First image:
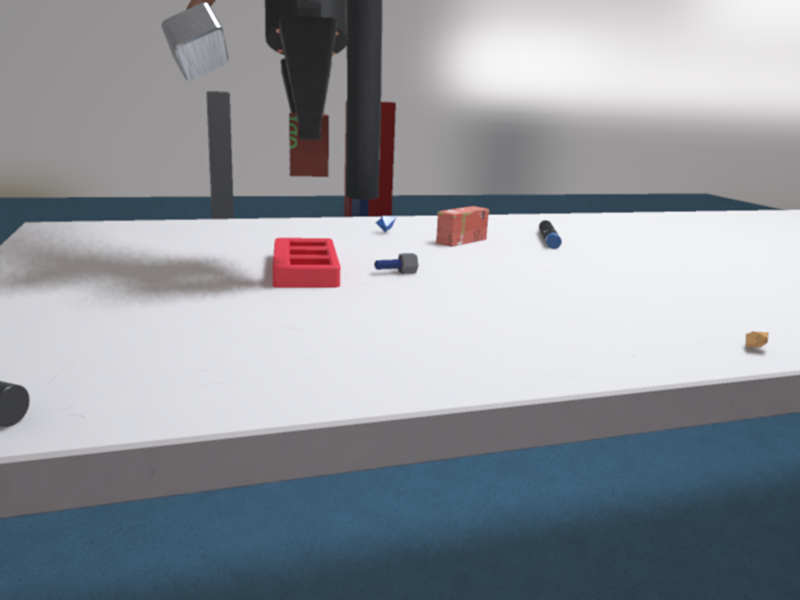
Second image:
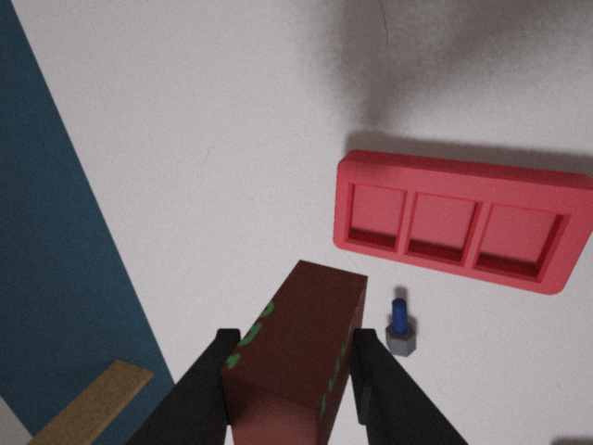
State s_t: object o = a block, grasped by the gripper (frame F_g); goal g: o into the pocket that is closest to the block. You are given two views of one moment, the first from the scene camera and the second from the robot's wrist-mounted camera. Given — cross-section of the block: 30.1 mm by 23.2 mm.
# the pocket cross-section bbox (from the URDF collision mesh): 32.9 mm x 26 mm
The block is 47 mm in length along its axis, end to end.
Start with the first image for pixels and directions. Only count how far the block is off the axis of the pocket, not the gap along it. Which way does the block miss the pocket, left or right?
left
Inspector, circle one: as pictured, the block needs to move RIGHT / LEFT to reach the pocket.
Right
